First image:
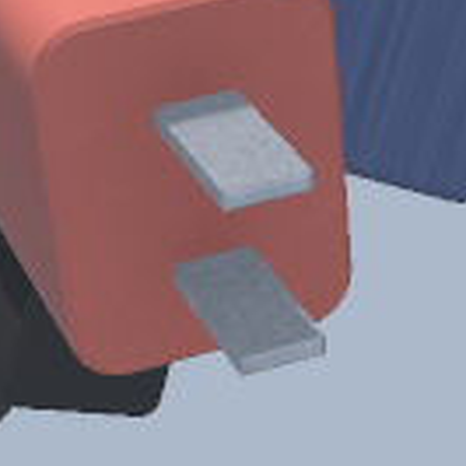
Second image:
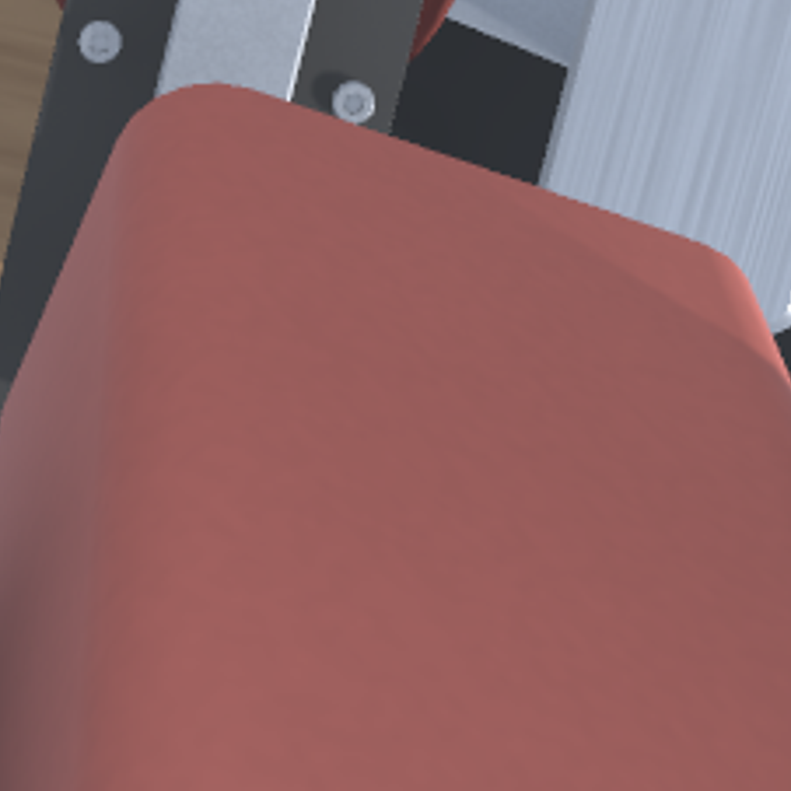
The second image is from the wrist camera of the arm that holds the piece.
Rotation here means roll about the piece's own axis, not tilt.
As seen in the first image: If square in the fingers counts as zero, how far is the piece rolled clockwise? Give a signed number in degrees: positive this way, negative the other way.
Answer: -21
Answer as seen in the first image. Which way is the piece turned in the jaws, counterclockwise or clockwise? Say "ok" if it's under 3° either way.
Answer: counterclockwise
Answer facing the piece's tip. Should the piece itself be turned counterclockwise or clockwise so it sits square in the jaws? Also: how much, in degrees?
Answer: clockwise, 21°
